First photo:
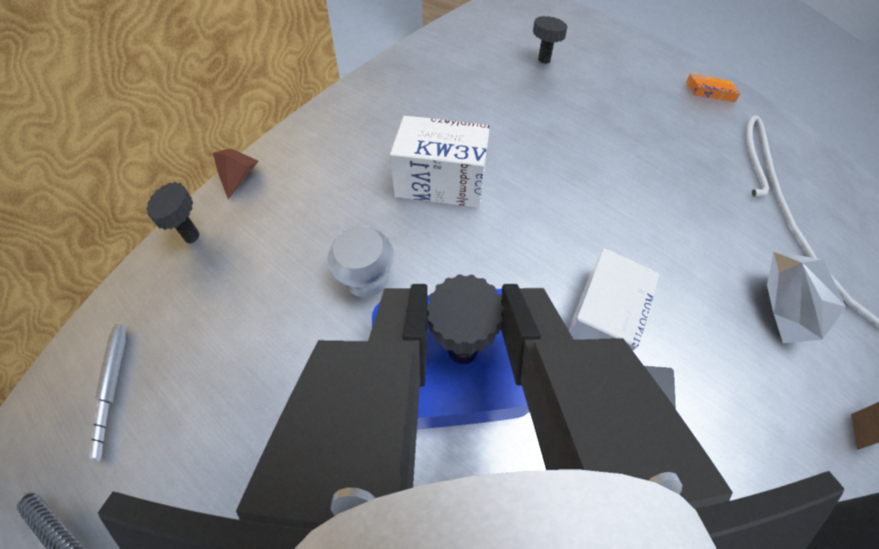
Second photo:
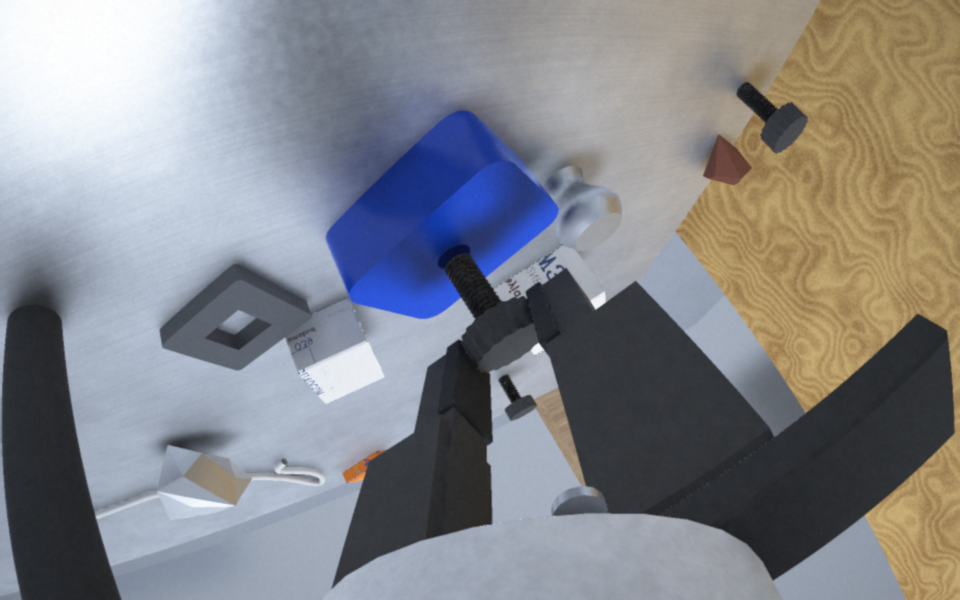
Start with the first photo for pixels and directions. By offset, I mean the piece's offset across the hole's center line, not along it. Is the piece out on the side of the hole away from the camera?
Yes
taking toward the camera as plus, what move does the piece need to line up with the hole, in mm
+1.0 mm
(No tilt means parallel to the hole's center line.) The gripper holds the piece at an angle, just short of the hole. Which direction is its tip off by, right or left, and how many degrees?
Right, 2 degrees
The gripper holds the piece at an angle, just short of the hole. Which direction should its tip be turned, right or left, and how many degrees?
Left, 2 degrees
